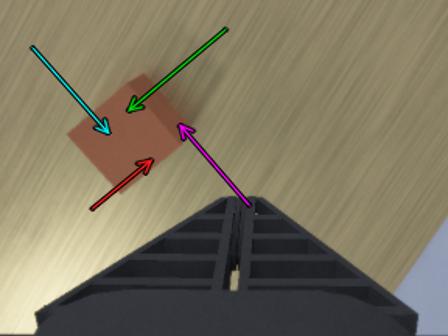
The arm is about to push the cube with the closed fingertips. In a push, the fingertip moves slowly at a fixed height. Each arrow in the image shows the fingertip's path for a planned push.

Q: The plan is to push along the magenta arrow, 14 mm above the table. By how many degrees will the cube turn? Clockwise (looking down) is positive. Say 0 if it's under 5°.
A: -11
